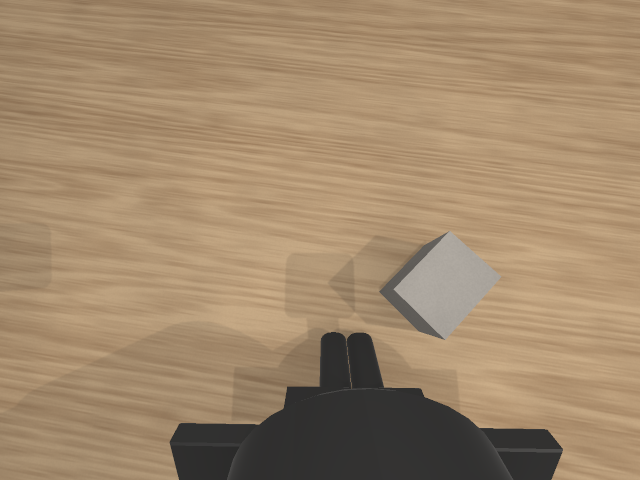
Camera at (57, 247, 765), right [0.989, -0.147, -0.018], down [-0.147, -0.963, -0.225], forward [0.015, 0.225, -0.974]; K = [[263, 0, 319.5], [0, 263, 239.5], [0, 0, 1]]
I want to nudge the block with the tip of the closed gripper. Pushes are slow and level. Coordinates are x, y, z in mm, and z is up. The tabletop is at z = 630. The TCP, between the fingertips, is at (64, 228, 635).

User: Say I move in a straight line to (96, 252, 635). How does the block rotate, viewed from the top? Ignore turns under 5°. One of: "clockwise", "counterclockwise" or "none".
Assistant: clockwise

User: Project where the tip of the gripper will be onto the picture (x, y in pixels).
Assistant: (402, 278)

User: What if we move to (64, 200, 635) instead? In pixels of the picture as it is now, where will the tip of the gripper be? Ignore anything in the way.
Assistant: (356, 404)

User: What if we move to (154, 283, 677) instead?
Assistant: (572, 160)

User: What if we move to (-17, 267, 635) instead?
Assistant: (172, 282)

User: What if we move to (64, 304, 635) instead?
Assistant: (322, 190)
